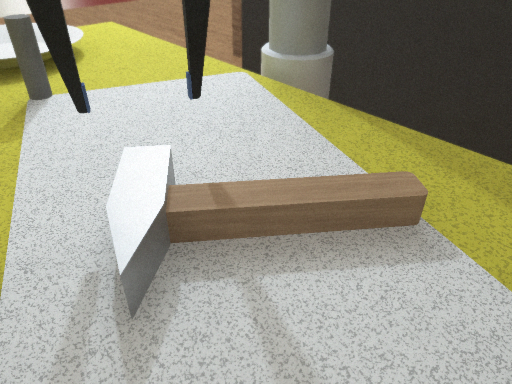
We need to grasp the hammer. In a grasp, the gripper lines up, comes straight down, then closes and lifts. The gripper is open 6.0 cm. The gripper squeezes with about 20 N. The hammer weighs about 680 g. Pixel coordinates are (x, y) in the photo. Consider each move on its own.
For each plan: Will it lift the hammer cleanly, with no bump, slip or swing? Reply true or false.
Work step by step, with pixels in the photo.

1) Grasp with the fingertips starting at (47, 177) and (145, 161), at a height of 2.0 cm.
Way in: a finger hits the hammer at (143, 146).
Answer: false

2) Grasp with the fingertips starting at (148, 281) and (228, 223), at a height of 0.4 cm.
Way in: a finger hits the hammer at (136, 240).
Answer: false
